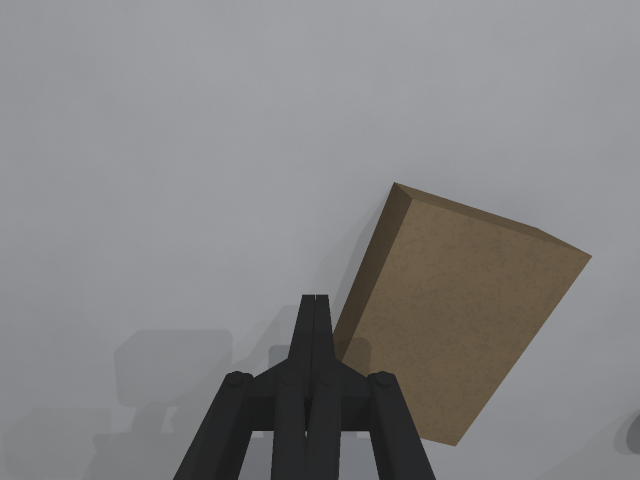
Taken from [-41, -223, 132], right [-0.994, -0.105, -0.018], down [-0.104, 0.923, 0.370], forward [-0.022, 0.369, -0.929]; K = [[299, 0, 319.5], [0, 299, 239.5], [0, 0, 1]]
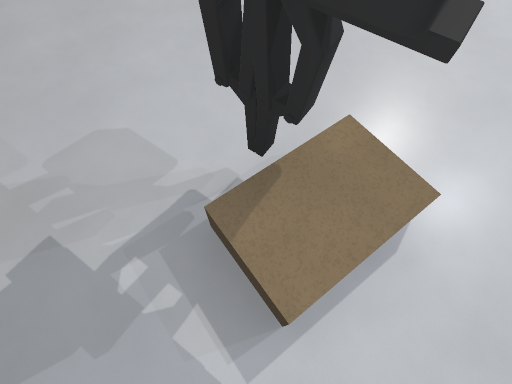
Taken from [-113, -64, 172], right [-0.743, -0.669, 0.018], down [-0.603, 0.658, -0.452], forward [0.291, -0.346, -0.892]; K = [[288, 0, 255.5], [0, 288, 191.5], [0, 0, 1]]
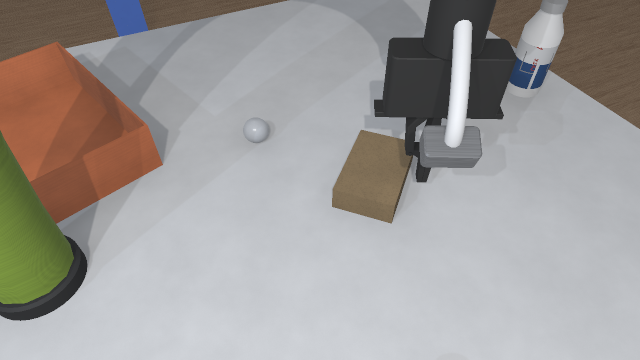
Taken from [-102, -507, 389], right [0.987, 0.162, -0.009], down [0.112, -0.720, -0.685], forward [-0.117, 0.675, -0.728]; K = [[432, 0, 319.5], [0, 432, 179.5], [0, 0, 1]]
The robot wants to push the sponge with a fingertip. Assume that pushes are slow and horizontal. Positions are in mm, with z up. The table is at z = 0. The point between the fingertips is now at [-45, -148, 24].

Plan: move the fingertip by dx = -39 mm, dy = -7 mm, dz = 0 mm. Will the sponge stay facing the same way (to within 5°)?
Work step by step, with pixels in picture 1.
The push goes from [315, 307] to [407, 303].
In picture 1, it goes mostly right.
The center of mass is at [426, 322]. Projected to the push's height, it's at [432, 334].
The push's line passes above the center of mass.
Pushing right, above the center of mass, turns it clockwise.
Answer: No

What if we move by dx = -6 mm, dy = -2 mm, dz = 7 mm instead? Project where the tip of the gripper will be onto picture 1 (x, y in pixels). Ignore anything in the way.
[329, 314]

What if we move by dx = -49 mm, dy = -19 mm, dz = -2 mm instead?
[436, 278]

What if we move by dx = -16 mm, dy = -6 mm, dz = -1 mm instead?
[353, 297]

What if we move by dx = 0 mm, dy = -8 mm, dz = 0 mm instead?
[317, 293]

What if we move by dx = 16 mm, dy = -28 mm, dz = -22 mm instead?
[288, 226]
